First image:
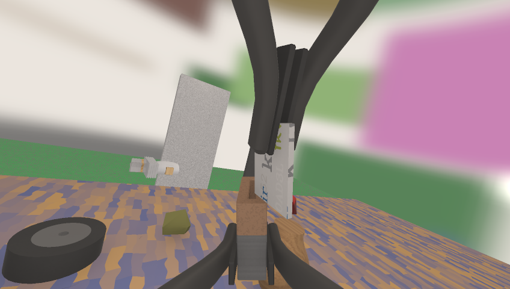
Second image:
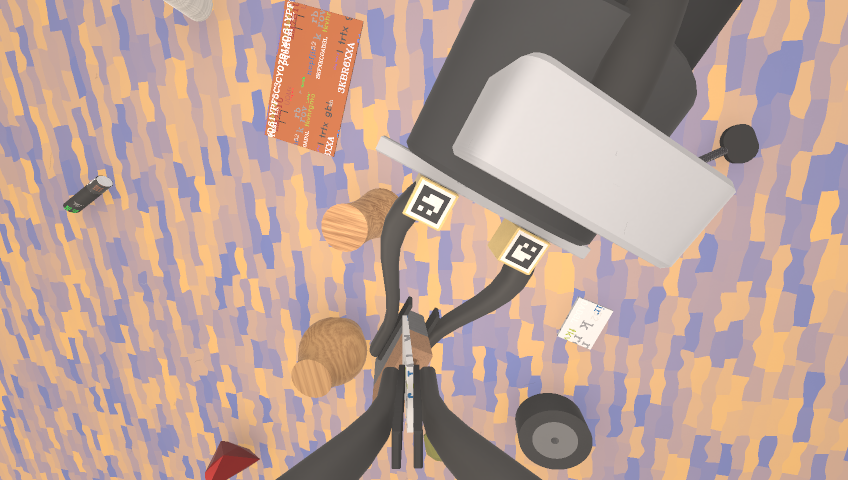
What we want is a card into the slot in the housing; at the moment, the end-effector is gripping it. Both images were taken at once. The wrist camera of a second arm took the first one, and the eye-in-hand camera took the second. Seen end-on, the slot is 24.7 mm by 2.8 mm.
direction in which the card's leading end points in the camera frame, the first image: [0.00, 0.99, 0.13]
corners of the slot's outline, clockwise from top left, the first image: (250, 179), (255, 179), (255, 198), (248, 198)

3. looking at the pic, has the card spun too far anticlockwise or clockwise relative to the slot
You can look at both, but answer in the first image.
anticlockwise

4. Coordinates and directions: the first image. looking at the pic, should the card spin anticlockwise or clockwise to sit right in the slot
clockwise

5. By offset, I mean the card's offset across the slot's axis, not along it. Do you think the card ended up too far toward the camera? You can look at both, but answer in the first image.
Yes

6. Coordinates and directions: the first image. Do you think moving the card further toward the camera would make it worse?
Yes
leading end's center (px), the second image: (405, 342)

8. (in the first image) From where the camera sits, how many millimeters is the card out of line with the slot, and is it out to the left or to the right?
8 mm, to the right

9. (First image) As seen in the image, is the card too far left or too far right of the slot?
Too far right
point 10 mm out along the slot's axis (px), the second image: (402, 401)
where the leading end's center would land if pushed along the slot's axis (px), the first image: (270, 204)
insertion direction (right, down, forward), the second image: [-0.11, -0.23, 0.97]
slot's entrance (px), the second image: (401, 383)
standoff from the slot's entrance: 0 mm
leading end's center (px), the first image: (270, 204)
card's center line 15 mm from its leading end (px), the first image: (271, 167)
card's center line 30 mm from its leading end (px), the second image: (409, 395)
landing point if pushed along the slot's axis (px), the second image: (405, 341)
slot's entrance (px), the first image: (252, 187)
